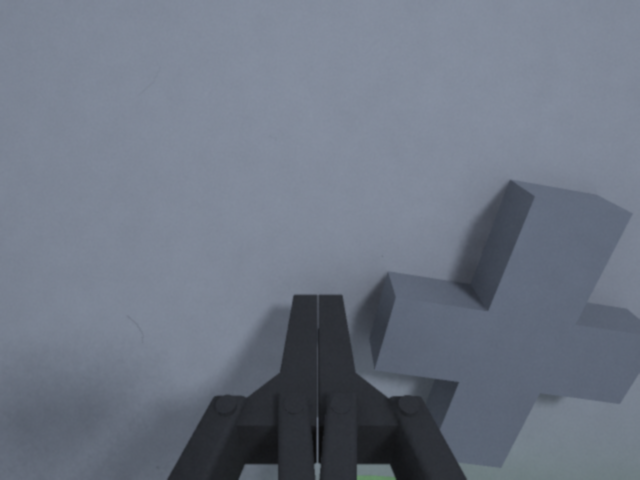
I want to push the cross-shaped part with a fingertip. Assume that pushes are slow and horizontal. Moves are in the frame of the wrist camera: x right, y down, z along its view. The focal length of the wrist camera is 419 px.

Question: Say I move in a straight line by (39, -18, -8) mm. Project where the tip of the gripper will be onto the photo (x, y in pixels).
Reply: (450, 259)

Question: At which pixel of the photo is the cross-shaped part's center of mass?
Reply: (505, 338)

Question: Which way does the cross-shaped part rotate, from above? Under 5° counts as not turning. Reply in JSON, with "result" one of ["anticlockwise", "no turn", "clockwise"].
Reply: {"result": "clockwise"}

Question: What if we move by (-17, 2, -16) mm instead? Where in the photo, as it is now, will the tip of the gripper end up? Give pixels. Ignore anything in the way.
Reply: (253, 335)
